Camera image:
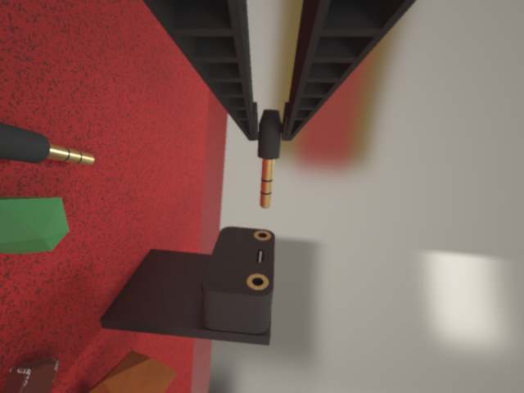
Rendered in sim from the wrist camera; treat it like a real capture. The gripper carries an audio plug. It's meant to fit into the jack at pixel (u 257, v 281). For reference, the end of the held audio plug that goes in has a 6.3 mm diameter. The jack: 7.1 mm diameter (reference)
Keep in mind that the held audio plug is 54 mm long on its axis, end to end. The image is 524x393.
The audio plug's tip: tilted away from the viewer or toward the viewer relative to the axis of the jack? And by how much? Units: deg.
2.6 degrees toward
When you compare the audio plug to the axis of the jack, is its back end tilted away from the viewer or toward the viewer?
away
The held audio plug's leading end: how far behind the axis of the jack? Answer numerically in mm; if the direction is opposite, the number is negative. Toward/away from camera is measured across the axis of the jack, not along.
16
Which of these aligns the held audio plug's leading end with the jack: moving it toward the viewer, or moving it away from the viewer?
toward
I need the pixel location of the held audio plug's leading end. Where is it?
[265, 206]
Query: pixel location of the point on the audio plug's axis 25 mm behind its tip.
[267, 165]
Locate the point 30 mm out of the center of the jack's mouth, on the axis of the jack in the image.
[261, 240]
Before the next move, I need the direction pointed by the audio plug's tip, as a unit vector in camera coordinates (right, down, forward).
[-0.06, 0.92, 0.39]
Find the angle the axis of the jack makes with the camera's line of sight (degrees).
45.8
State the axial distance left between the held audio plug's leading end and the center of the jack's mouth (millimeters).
43
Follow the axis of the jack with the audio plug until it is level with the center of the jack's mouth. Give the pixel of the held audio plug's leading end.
[260, 264]
